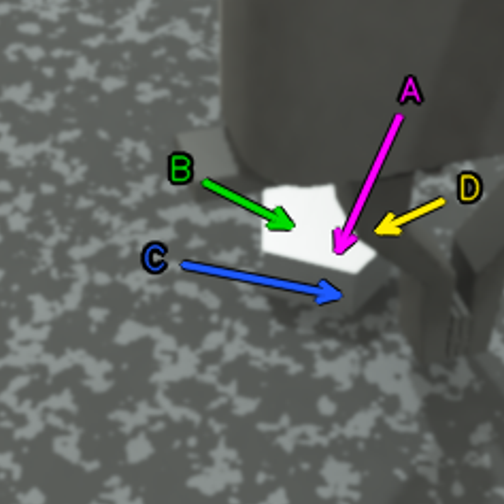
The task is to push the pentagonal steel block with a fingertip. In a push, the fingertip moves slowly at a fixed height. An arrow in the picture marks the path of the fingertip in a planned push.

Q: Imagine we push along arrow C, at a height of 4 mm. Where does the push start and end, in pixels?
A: From [184, 264] to [337, 295]

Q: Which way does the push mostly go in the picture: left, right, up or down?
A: right

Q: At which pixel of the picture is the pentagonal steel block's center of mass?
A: [326, 241]

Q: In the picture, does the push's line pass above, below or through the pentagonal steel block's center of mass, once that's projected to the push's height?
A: Below it

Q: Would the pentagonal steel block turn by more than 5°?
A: Yes.
